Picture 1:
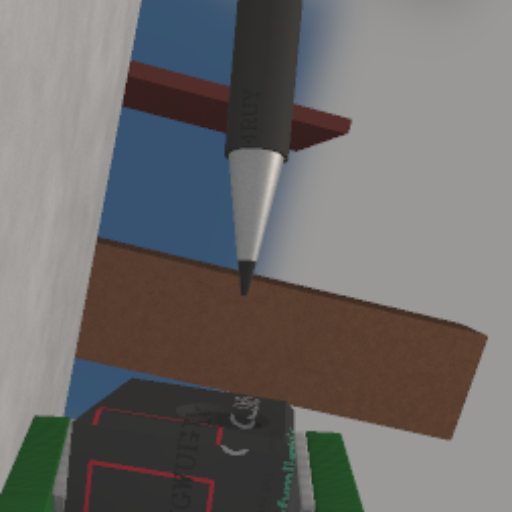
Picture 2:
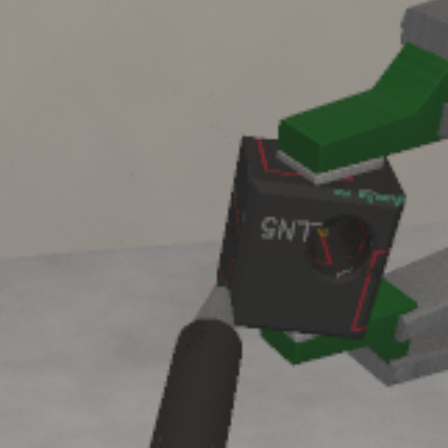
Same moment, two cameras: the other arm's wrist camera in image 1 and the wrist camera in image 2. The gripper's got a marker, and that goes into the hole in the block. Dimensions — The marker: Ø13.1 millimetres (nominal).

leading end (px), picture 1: (244, 295)
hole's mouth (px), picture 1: (223, 415)
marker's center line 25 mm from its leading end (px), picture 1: (254, 172)
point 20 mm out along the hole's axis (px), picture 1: (239, 299)
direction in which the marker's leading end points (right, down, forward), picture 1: [-0.09, 0.99, 0.07]
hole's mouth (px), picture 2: (341, 249)
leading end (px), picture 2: (223, 278)
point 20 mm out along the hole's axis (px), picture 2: (354, 289)
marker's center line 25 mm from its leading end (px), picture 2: (210, 340)
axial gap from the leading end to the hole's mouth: 19.2 mm
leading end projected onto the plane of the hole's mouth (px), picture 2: (218, 240)
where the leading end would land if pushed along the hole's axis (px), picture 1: (231, 386)

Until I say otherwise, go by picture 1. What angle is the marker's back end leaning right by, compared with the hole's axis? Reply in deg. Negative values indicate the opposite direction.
-3

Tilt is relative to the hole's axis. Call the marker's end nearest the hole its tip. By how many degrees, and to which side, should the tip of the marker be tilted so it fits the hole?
3° to the left

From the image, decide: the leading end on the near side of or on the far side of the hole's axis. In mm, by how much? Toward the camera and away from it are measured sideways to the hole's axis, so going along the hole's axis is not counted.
far side, 28.4 mm

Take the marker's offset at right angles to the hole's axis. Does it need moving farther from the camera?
No.

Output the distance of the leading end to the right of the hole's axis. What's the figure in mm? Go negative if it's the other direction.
0.7

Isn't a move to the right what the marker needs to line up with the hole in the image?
No

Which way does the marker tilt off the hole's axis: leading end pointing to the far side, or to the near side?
near side

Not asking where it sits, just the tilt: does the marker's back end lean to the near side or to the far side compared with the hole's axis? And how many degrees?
far side, 9°

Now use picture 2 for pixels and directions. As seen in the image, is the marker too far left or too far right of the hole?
Too far left

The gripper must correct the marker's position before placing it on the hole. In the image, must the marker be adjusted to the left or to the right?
To the right
